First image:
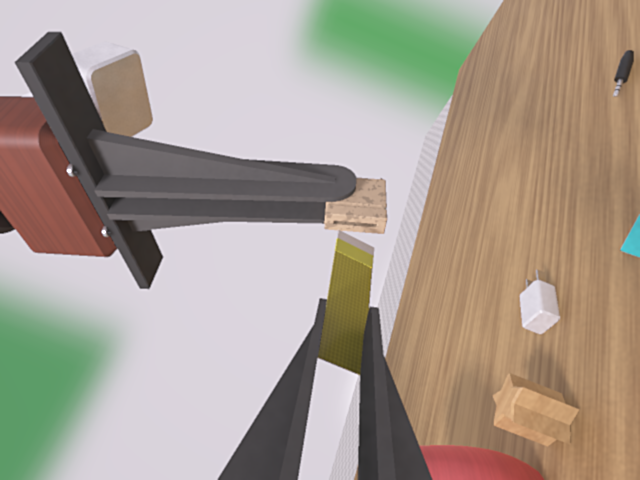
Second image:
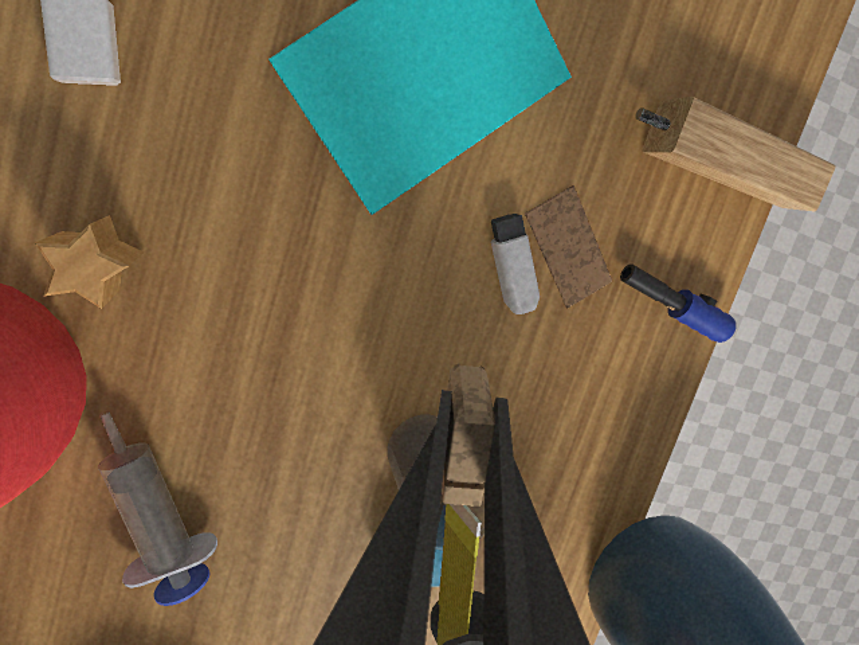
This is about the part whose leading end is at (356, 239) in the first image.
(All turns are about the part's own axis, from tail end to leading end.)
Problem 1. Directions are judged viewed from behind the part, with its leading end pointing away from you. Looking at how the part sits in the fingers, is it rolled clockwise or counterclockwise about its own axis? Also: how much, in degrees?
Clockwise, 24 deg
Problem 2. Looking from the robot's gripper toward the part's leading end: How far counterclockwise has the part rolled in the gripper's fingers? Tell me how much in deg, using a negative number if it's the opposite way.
-24
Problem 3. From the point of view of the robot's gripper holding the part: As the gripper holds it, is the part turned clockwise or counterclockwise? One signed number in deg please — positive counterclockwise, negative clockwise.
-24
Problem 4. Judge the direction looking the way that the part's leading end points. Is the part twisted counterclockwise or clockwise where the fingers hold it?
Clockwise
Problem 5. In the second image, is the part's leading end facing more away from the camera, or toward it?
Toward
